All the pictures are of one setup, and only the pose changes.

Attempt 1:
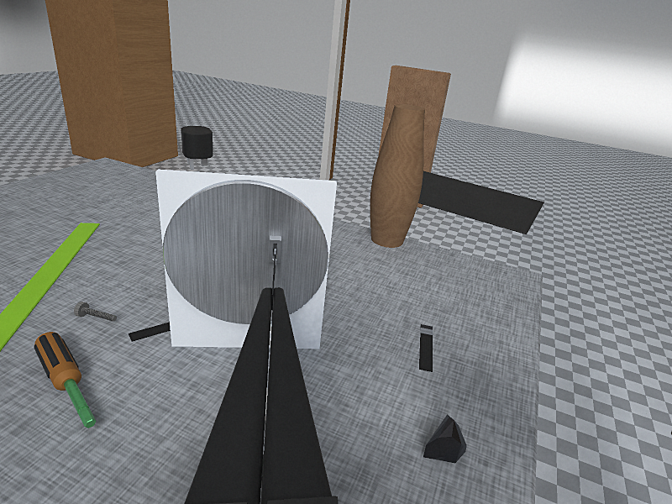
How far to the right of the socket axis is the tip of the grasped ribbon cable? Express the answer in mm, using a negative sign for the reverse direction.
0.3

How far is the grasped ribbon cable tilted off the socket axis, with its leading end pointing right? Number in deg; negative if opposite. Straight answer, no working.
0

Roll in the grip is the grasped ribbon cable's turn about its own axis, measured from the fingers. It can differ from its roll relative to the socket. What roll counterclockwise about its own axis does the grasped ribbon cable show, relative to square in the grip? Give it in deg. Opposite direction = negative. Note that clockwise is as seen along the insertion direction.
-3

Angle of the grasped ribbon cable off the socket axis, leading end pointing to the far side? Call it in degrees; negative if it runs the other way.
0

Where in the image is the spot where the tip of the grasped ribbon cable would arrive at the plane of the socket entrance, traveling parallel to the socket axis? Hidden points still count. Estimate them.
(275, 251)

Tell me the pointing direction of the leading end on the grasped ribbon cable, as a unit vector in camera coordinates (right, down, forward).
[-0.09, -0.47, 0.88]

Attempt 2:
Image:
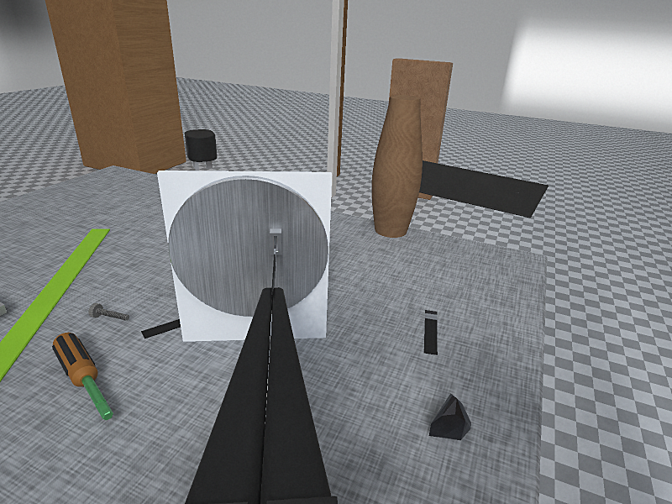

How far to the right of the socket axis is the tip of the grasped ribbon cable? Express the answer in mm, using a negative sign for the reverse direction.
0.0

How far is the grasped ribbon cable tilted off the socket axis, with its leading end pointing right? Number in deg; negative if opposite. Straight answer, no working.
0

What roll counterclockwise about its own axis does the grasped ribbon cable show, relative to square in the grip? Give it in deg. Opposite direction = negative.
0

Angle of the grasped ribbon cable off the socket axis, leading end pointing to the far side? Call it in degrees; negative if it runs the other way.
0

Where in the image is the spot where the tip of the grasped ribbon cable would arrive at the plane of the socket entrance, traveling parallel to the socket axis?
(275, 244)

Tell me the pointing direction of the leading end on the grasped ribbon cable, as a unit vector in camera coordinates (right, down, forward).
[-0.09, -0.47, 0.88]

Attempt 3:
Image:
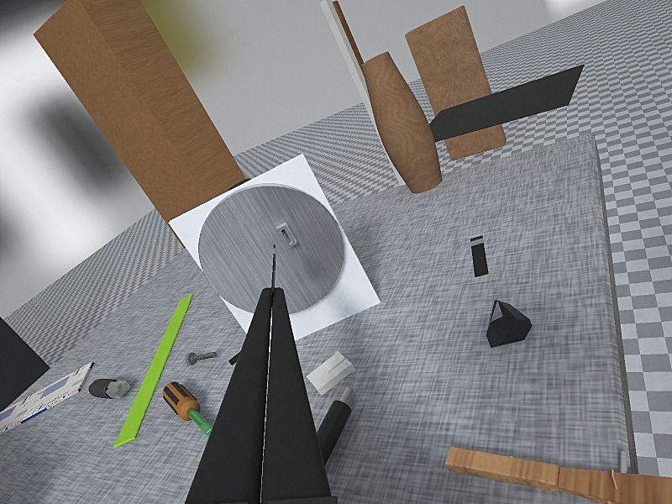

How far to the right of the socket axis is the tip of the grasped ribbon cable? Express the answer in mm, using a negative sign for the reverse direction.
-5.3

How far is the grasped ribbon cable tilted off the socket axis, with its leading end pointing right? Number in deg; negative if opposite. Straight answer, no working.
-3

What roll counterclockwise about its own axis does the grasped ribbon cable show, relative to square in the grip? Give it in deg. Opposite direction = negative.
2

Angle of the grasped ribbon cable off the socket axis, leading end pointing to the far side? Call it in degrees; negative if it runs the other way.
-4

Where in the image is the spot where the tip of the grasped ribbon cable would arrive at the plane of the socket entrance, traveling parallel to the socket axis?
(278, 231)

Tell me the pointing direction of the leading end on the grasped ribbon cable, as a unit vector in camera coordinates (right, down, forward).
[-0.09, -0.48, 0.87]

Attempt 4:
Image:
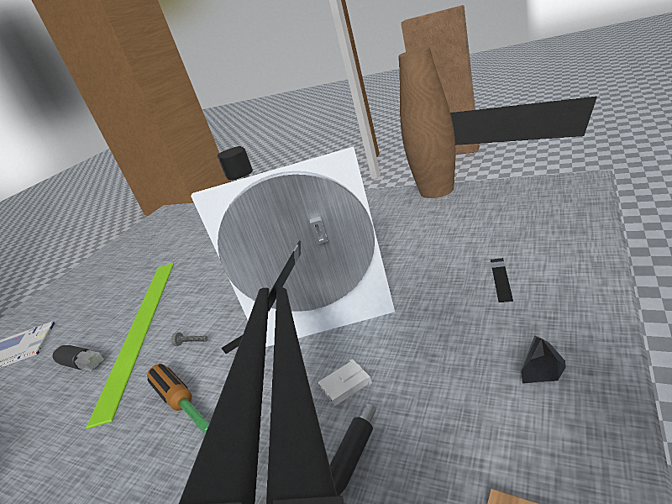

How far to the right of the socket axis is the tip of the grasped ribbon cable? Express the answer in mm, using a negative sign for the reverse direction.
-10.7

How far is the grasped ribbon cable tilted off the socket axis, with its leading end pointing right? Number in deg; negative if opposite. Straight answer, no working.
19

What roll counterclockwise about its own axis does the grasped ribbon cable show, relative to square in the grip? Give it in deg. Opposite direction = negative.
1

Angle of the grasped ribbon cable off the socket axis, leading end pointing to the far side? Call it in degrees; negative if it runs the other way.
-5

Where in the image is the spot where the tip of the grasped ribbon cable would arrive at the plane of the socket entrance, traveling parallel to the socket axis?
(299, 236)

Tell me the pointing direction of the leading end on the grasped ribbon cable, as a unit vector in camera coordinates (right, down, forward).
[0.24, -0.54, 0.81]

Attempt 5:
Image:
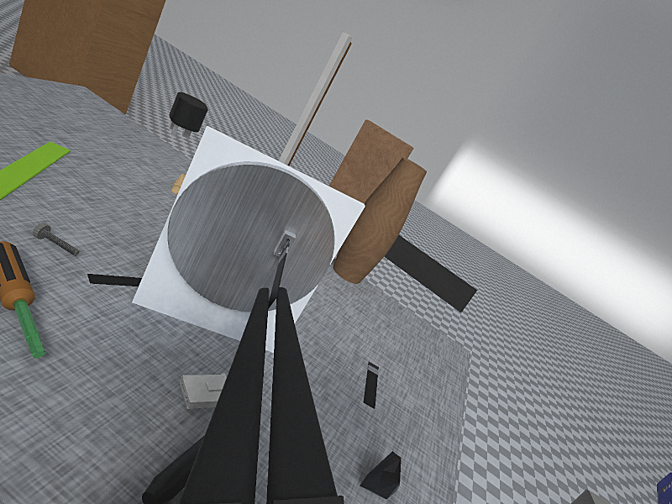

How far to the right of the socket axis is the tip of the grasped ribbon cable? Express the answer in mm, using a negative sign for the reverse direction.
0.2

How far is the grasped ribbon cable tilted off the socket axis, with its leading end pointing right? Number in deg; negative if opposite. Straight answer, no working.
8

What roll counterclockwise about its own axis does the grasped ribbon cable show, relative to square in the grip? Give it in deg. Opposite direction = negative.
-30

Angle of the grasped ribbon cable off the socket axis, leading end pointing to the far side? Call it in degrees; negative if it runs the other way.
-5

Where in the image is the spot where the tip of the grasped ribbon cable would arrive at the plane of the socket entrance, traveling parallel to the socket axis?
(285, 246)

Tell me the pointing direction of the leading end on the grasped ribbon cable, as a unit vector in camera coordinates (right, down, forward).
[0.03, -0.52, 0.85]

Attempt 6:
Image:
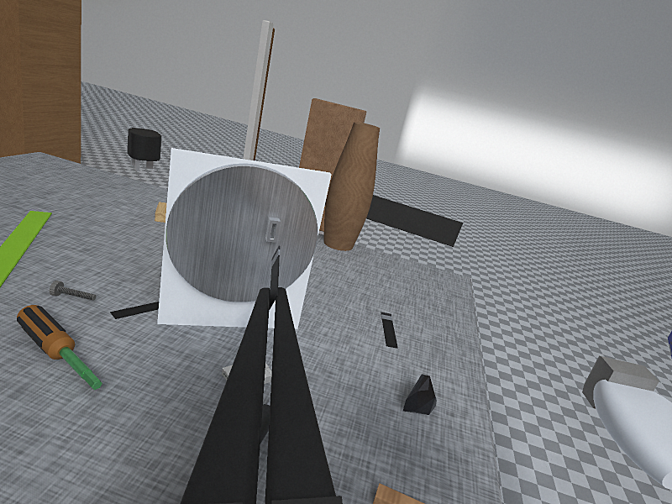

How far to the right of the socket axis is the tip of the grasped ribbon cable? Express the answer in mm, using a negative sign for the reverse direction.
-2.4

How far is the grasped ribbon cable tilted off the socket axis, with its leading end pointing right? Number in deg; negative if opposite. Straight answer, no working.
10

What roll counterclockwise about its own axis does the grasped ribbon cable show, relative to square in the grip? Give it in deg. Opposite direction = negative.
-26

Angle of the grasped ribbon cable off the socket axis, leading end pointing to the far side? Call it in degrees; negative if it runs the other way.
0

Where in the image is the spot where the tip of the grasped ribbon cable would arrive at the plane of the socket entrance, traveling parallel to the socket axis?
(268, 231)

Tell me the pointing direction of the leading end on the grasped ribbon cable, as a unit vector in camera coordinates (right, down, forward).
[-0.09, -0.47, 0.88]

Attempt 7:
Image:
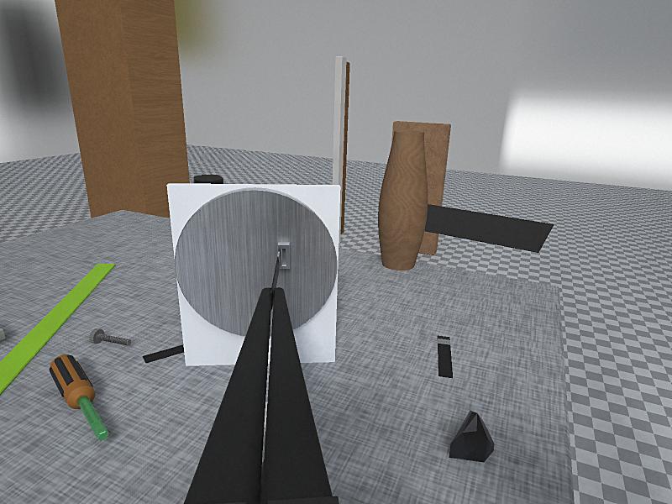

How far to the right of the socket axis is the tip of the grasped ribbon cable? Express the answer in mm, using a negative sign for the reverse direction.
-2.2

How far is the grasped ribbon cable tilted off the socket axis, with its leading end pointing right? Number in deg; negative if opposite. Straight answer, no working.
2

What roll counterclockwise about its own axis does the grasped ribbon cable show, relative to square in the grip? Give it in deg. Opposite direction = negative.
1

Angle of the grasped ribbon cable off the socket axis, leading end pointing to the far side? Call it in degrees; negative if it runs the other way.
-5

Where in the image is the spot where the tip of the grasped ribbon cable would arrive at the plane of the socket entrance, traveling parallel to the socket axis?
(279, 253)

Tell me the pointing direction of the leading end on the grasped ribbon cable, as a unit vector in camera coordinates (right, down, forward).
[-0.03, -0.43, 0.90]

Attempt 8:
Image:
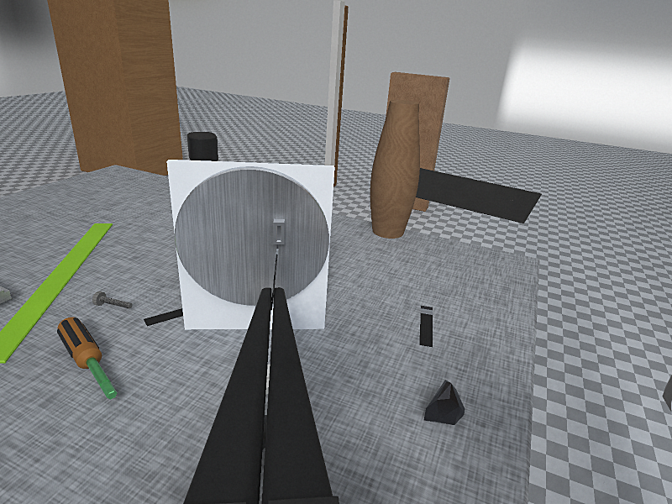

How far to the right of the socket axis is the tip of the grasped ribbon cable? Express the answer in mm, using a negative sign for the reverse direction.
-0.6

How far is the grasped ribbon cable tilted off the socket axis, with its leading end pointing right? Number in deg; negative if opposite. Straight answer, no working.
1

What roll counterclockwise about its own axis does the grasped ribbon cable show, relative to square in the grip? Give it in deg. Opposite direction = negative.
-8

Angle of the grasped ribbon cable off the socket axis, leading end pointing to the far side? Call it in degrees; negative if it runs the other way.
-2

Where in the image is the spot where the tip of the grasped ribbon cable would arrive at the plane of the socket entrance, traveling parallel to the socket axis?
(277, 236)

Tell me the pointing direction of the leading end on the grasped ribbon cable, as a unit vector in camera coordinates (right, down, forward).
[-0.07, -0.47, 0.88]
